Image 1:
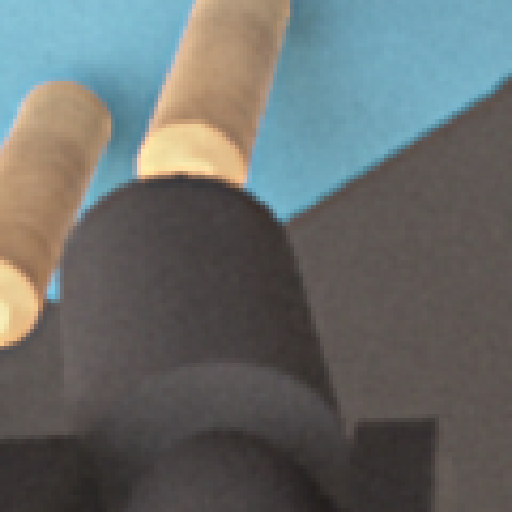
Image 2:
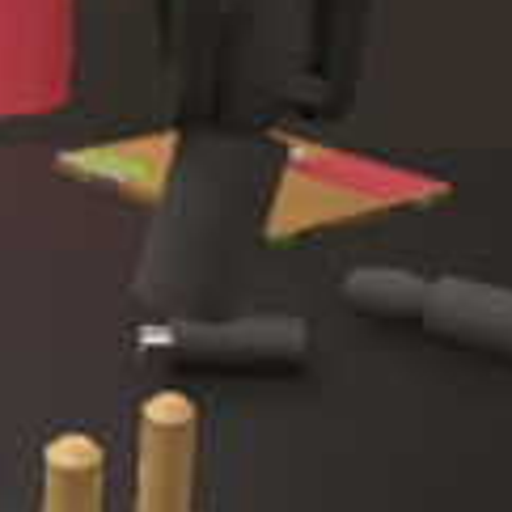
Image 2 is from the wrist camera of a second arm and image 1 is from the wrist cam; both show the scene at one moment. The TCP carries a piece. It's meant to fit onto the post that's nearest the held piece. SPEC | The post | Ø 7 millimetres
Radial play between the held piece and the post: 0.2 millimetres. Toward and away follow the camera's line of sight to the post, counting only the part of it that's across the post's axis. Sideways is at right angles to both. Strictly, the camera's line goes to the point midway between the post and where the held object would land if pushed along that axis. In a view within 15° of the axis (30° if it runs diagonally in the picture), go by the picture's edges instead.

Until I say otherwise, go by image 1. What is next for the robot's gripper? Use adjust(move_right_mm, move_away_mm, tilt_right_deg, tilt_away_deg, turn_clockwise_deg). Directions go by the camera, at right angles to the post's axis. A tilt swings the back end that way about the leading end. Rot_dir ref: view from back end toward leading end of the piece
adjust(-1.1, 1.0, -12, 6, 0)
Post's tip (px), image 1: [188, 181]
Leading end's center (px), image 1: [178, 276]
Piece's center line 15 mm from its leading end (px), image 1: [201, 401]
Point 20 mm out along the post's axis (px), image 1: [139, 338]
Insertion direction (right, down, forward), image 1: [-0.05, -0.53, 0.85]
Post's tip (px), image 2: [170, 400]
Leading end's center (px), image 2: [185, 303]
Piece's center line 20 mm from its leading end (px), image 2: [229, 156]
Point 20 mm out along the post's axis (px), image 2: [179, 260]
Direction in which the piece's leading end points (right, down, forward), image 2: [-0.24, 0.90, 0.37]
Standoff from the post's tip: 14 mm
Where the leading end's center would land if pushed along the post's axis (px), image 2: [179, 397]
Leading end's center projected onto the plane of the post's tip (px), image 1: [208, 174]
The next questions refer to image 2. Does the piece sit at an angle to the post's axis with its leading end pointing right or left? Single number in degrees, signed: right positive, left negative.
-12
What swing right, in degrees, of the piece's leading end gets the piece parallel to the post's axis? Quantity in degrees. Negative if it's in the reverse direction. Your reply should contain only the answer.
12
